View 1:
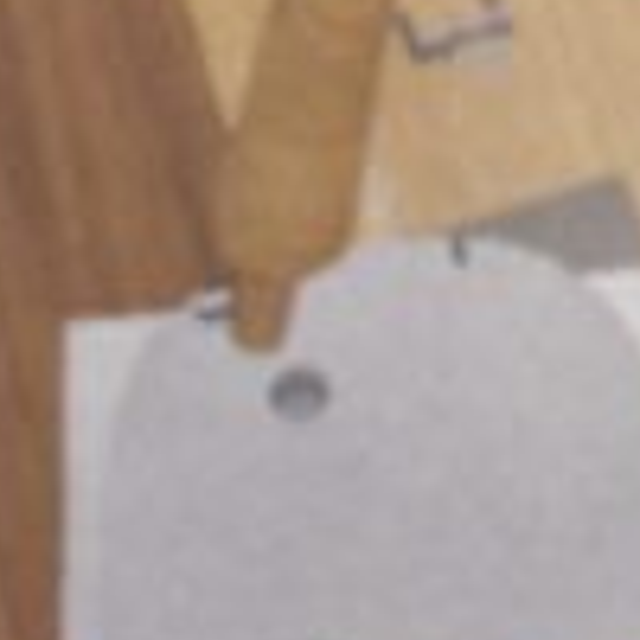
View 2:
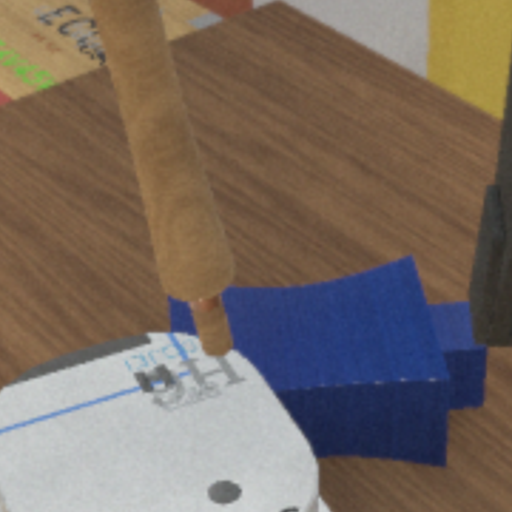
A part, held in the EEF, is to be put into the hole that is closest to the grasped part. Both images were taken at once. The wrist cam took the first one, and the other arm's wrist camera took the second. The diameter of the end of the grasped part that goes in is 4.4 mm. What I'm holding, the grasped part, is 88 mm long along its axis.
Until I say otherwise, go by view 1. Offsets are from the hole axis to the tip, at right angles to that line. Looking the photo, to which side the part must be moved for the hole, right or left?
Right

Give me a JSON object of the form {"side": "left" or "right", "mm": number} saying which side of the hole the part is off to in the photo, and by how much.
{"side": "left", "mm": 2.8}

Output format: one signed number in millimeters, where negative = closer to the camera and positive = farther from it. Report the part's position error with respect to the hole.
-5.1

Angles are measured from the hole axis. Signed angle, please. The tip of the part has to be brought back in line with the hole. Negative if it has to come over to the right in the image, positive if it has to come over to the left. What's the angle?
-9.8°

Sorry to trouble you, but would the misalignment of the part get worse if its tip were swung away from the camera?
No

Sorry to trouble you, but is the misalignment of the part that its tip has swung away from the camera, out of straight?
No

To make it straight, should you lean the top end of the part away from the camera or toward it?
toward
